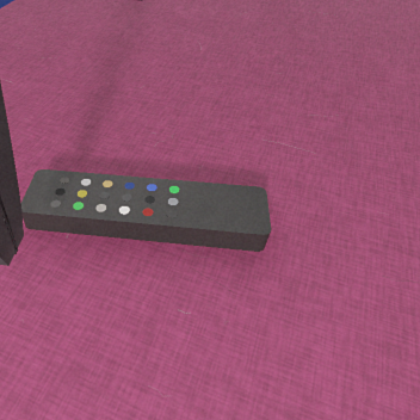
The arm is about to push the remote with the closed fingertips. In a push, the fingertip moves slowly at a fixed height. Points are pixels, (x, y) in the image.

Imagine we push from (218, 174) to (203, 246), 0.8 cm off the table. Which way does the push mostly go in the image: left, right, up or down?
down

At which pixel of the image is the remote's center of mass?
(144, 208)

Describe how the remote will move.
It slides, and turns clockwise by about 35° (seen from above).
